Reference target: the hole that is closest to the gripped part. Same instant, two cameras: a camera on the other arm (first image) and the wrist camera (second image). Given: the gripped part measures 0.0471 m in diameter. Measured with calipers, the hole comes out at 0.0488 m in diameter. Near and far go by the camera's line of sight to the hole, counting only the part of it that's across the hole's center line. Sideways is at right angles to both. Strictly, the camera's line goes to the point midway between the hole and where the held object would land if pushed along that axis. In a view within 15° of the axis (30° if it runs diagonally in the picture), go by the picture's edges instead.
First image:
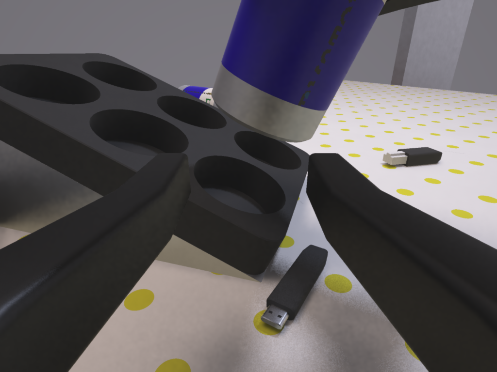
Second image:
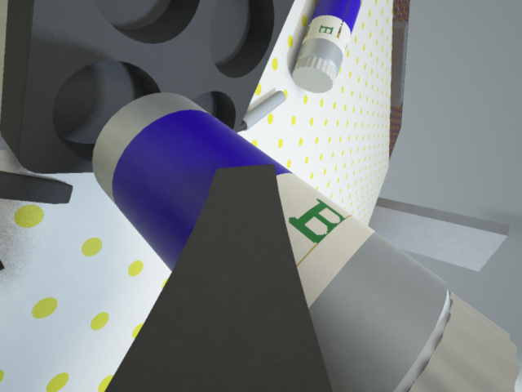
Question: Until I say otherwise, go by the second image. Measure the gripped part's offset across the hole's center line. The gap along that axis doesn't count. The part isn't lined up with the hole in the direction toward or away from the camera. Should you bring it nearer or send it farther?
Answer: Farther
